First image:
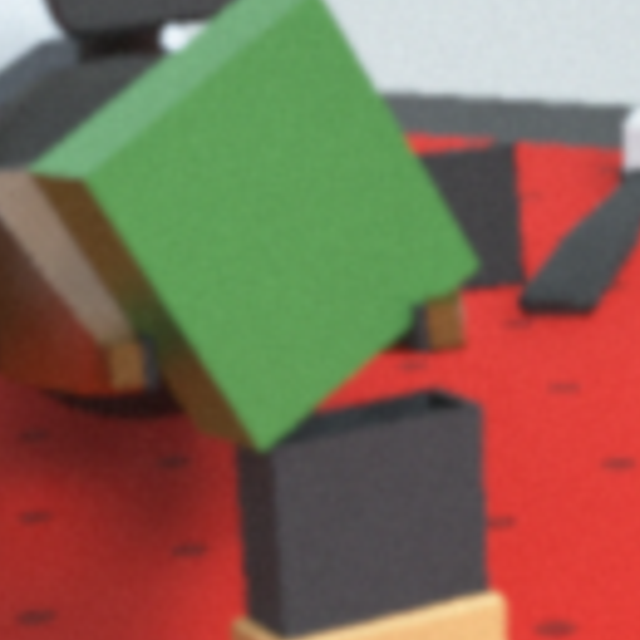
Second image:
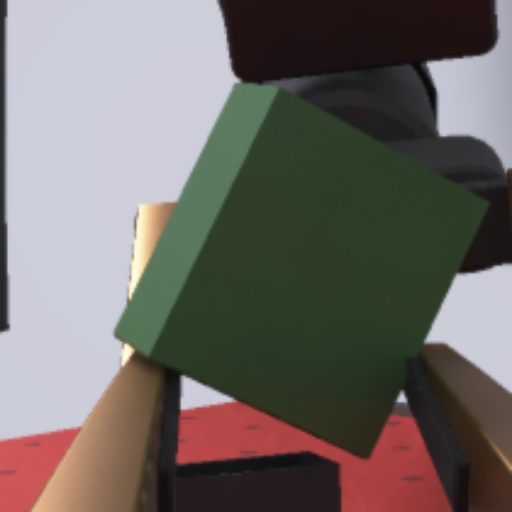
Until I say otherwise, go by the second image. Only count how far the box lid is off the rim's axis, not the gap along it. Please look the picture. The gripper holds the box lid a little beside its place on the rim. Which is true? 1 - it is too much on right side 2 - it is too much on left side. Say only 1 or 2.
1
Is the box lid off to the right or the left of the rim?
It's off to the right.
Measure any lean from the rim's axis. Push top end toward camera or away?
toward
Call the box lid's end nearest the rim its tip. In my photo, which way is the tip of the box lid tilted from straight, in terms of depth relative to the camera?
Toward the camera
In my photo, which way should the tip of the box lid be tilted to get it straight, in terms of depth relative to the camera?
Away from the camera
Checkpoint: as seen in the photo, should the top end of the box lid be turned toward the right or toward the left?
left
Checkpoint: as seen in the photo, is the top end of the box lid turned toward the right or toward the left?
right
